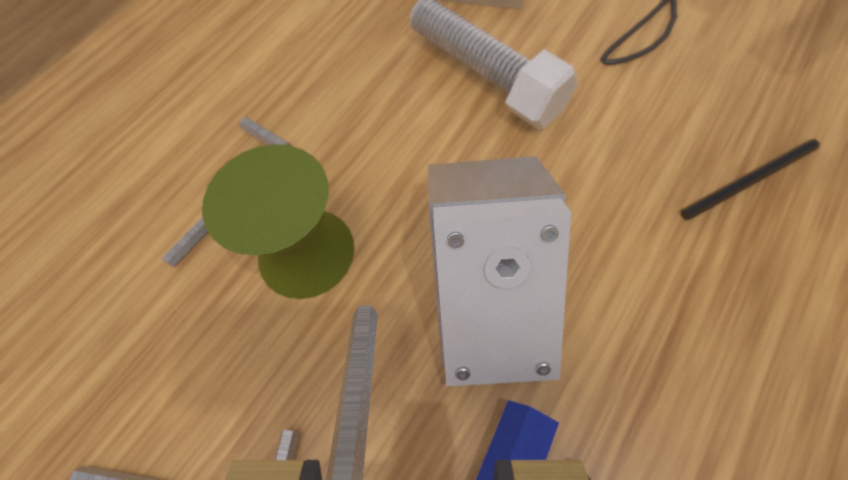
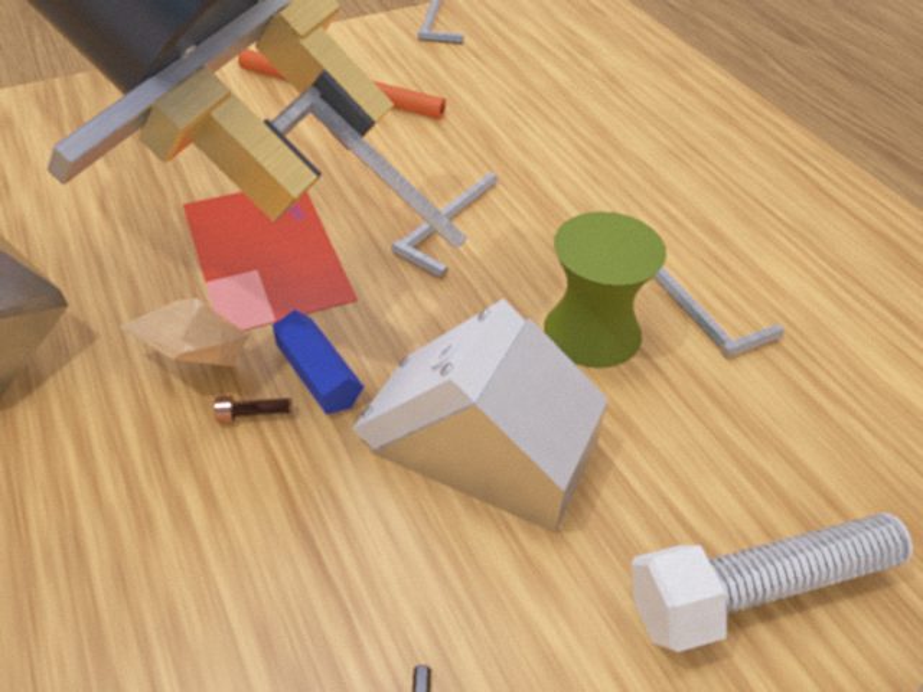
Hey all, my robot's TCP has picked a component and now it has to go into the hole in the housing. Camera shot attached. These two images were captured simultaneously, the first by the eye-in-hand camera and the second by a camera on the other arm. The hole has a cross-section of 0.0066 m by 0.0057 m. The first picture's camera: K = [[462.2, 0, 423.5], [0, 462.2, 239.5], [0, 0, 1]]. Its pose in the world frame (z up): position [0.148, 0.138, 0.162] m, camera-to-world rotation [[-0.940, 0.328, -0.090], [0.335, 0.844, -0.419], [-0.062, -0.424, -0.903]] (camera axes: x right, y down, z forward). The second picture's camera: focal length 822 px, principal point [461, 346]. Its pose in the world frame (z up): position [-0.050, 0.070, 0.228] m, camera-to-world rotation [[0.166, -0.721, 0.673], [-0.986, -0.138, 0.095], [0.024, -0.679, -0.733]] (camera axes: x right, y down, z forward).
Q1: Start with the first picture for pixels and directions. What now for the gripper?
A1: Swing the component's rear end 2° nearer to the camera, pivoting on its tip. Turn it 5° anticlockwise, as seen from its rear end. Shift the component 37.7 mm to the right and 0.8 mm nearer to the camera. Then guide it straight in.
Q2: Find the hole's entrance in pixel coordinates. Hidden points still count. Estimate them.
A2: [507, 268]
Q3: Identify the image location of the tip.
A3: [365, 313]
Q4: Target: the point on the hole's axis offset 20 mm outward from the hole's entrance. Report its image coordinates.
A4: [521, 311]
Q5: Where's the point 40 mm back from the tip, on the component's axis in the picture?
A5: [347, 456]
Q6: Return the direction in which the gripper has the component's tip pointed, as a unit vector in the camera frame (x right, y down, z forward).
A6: [-0.03, -0.48, 0.88]
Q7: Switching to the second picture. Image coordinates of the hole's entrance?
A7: [444, 351]
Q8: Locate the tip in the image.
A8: [461, 243]
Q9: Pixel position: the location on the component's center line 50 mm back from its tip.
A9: [347, 136]
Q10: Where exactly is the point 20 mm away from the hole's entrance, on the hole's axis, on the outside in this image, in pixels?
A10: [398, 306]
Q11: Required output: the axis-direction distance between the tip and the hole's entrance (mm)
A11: 16.2 mm
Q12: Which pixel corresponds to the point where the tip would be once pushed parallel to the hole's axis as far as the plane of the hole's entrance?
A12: [494, 278]
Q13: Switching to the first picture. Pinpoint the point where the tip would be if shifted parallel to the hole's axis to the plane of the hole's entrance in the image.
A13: [372, 278]
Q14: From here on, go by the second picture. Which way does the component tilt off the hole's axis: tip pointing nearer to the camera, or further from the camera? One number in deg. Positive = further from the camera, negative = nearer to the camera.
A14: -1
